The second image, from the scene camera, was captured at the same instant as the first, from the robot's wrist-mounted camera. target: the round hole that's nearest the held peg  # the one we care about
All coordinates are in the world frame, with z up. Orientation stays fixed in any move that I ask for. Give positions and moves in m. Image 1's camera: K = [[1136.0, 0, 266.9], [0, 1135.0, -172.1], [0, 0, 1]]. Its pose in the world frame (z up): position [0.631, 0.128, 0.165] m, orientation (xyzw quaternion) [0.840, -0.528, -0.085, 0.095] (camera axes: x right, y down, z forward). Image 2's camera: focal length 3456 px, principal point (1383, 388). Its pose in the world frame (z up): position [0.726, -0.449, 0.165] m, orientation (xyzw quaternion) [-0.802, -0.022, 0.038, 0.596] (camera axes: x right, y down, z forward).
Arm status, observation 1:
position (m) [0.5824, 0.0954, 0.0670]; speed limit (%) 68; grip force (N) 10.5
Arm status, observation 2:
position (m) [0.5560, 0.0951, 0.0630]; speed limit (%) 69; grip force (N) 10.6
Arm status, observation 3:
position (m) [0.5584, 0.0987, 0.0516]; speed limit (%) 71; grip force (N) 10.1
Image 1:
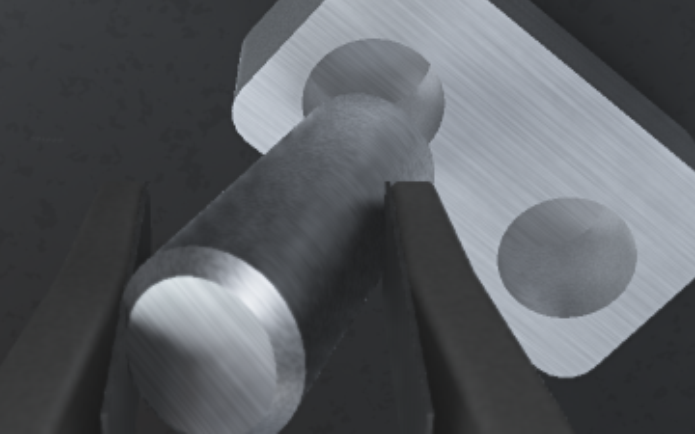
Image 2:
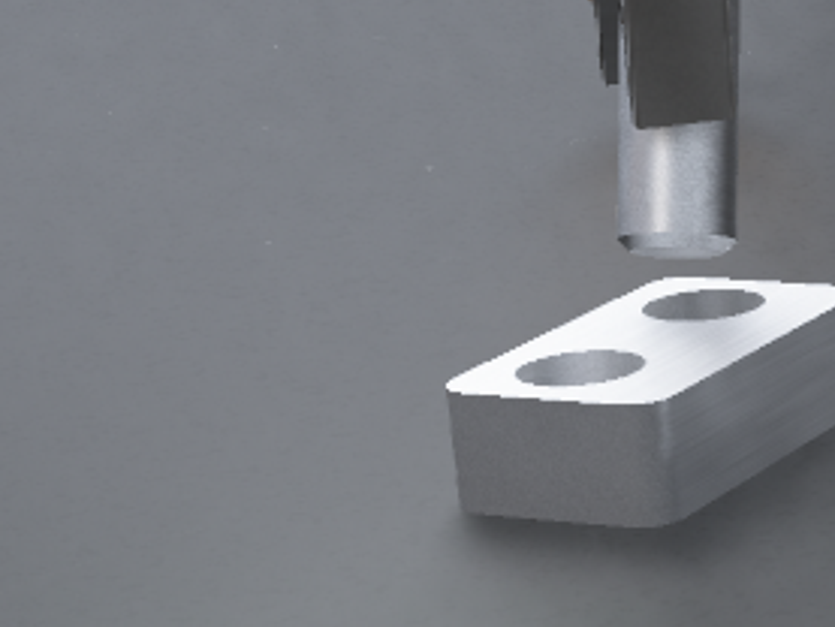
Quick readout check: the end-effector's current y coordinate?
0.0987
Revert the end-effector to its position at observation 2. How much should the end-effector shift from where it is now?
[-0.0024, -0.0036, 0.0114]
